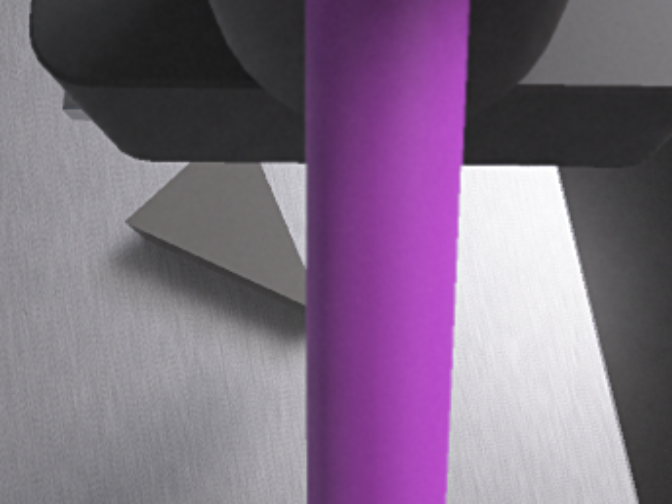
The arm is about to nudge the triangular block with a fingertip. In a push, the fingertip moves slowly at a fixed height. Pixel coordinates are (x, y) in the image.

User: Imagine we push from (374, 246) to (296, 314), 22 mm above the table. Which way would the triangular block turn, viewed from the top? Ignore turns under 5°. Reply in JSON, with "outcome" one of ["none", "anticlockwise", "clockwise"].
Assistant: {"outcome": "clockwise"}
